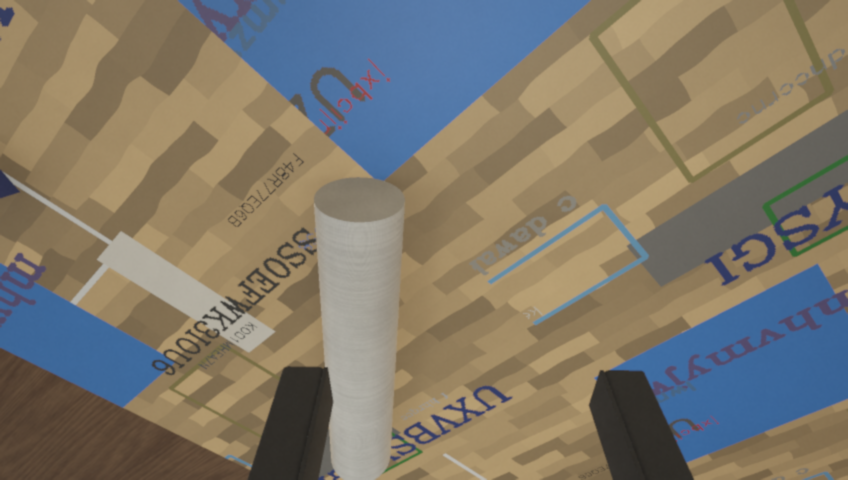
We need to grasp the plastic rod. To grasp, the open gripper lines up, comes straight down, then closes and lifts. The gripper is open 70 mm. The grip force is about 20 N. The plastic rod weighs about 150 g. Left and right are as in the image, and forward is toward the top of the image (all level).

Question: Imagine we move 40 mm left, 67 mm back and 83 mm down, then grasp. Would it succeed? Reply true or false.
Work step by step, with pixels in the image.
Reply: Open fingertips: (294, 335) and (437, 337)
Their height above the table: 13 mm
Way in: clear.
The fingers overlap it by 22 mm from their tips.
Width at the pads: 35 mm
Once gripped, the pads press on it head-on.
Weight: about 150 g
Center of mass: (360, 353), 7 mm horizontally from the middle of where it's gripped
The pads can hold that.
Answer: true
